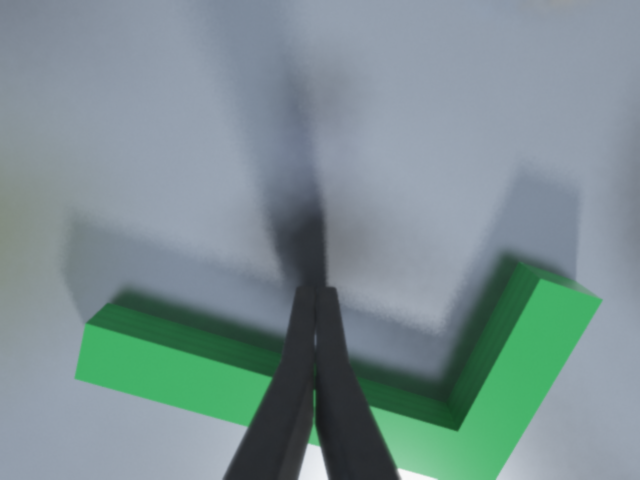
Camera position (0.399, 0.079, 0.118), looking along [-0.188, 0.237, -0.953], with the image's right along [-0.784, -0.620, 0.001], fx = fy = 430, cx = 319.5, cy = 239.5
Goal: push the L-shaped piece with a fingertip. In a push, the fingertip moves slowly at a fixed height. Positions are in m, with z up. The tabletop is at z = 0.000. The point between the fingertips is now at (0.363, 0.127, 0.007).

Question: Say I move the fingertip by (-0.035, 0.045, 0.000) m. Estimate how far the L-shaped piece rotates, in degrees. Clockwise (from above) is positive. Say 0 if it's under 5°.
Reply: -37

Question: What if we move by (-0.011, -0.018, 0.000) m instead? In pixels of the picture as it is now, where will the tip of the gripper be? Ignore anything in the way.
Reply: (385, 295)

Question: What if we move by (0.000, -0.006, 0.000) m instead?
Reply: (329, 302)

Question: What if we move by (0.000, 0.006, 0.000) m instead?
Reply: (303, 334)
